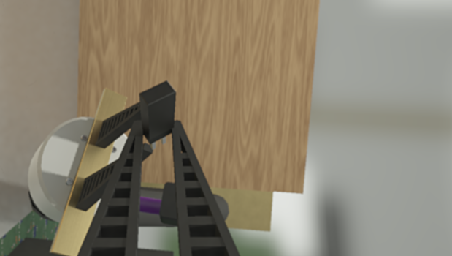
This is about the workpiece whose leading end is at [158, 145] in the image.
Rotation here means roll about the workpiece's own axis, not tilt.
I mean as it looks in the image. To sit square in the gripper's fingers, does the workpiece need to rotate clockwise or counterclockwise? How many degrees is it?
Clockwise, 30°

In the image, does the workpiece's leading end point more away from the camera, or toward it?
Away
